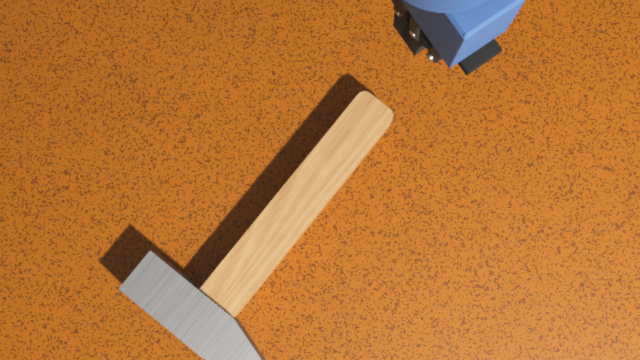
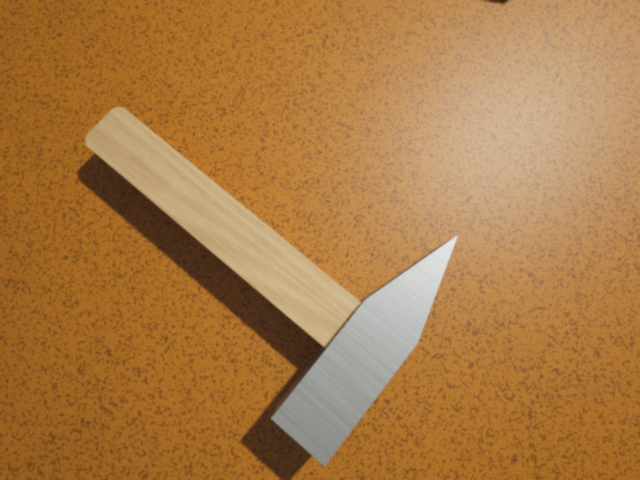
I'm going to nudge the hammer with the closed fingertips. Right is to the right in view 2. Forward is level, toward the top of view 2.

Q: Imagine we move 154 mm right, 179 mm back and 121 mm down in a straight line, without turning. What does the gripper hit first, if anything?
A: The hammer
